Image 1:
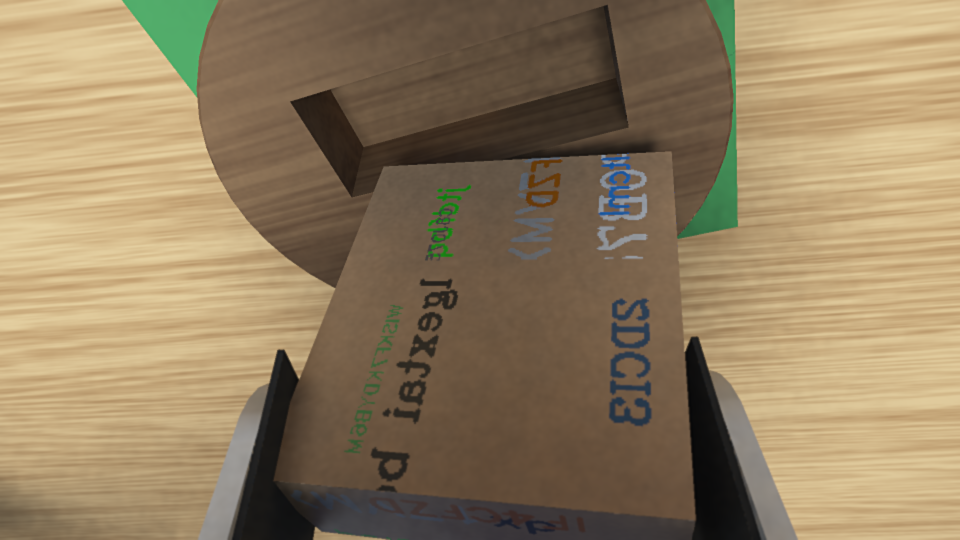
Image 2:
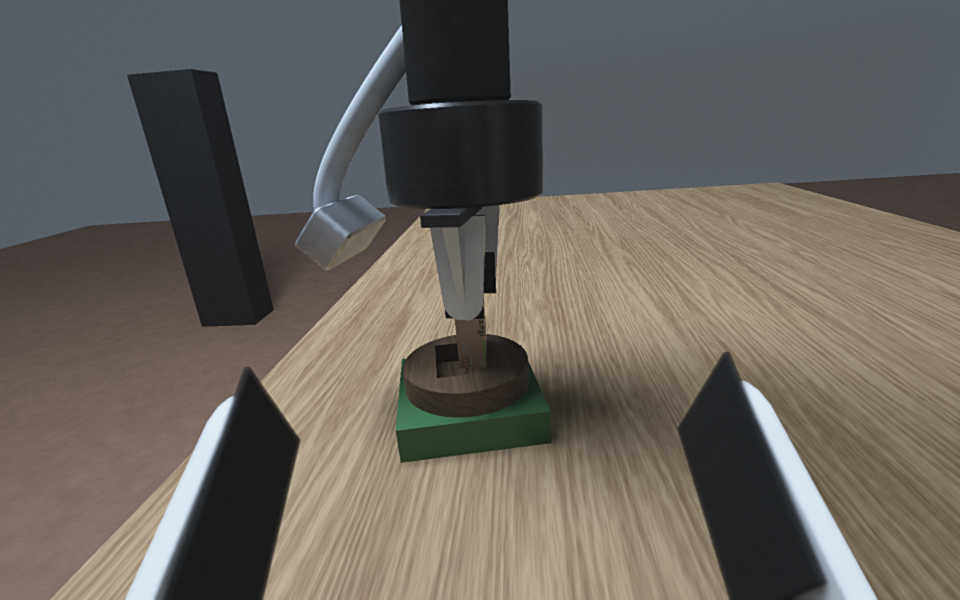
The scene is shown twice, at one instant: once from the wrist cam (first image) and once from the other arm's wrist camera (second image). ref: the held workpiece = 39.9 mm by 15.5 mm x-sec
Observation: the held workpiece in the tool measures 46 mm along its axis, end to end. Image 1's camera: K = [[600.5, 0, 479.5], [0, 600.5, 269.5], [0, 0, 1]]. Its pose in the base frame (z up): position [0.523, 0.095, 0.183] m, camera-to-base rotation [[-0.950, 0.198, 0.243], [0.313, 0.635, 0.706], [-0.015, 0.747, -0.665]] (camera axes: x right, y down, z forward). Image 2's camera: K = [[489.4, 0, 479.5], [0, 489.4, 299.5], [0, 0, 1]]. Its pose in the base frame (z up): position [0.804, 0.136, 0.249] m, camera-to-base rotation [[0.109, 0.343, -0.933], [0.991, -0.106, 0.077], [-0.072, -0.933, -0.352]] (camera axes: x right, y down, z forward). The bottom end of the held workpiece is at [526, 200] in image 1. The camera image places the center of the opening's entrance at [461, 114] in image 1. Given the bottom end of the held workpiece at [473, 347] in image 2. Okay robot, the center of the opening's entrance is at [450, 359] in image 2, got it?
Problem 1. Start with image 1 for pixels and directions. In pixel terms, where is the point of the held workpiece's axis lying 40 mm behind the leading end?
[484, 464]
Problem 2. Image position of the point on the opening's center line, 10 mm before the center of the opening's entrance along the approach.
[458, 161]
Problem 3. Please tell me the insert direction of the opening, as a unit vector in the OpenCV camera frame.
[0.01, -0.75, 0.66]
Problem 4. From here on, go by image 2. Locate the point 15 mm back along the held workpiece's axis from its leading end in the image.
[471, 327]
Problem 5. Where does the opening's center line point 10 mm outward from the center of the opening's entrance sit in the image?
[449, 344]
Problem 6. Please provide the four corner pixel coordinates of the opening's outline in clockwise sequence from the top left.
[435, 345], [462, 342], [468, 374], [436, 378]
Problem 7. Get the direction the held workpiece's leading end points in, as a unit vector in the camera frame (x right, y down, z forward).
[0.06, 0.87, 0.49]
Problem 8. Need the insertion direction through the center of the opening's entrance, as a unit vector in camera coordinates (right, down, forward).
[0.07, 0.93, 0.35]
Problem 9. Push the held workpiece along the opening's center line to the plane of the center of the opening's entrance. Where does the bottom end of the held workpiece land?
[474, 352]
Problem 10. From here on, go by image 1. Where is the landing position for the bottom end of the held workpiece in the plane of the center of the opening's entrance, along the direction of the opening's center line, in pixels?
[525, 186]
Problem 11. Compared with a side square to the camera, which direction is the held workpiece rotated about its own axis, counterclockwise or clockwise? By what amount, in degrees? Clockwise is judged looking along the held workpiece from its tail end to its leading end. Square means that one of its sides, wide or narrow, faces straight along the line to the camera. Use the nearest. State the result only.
counterclockwise, 15°
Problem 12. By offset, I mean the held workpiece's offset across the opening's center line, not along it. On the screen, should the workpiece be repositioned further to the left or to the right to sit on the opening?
It should be repositioned further to the left.
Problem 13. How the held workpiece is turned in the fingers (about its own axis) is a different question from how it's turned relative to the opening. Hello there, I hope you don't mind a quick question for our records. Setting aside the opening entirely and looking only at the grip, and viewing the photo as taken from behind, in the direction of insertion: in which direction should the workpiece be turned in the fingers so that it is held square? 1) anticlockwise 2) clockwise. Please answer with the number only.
2
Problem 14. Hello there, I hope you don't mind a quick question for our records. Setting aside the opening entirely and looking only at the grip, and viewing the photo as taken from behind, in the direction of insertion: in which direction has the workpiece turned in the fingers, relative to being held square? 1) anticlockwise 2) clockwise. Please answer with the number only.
1
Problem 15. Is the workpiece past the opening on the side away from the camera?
Yes
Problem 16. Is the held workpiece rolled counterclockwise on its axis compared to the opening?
no
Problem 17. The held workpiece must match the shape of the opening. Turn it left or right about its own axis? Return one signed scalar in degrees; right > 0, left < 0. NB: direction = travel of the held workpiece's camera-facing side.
-7
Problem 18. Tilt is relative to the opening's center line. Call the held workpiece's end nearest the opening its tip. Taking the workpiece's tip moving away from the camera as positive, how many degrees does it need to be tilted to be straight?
2°
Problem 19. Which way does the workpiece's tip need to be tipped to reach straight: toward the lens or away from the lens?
Away from the lens, by 2°.
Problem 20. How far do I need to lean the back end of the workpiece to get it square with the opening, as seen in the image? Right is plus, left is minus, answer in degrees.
8°
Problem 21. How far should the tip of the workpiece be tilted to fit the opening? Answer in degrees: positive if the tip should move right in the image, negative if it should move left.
-8°
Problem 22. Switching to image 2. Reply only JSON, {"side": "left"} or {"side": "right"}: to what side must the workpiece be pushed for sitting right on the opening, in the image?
{"side": "left"}
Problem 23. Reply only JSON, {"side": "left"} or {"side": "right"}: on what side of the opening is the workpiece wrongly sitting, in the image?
{"side": "right"}
